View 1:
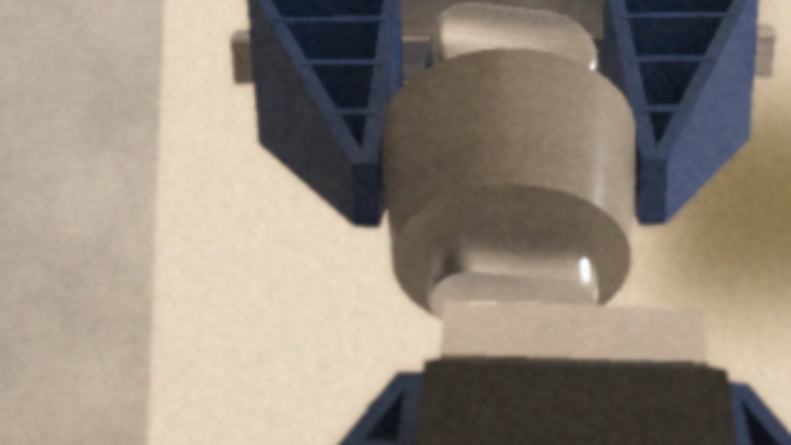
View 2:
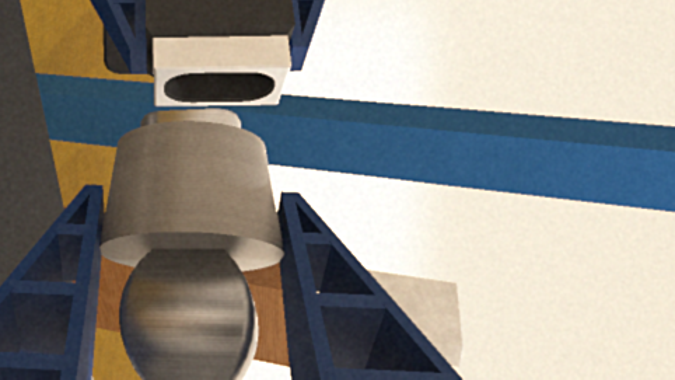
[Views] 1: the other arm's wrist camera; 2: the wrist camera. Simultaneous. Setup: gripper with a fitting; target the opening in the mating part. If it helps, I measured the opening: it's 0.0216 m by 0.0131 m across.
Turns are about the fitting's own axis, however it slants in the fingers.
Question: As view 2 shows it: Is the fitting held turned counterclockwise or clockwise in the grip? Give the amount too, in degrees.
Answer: counterclockwise, 10 deg
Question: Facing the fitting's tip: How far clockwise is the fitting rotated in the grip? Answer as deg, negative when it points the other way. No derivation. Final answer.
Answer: 10
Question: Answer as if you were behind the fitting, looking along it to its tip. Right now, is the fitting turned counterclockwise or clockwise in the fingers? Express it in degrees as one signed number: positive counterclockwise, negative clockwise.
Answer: 10
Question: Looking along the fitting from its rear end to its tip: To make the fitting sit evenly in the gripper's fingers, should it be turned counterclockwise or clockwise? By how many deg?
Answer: clockwise, 10 deg
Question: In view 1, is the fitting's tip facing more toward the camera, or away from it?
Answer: toward
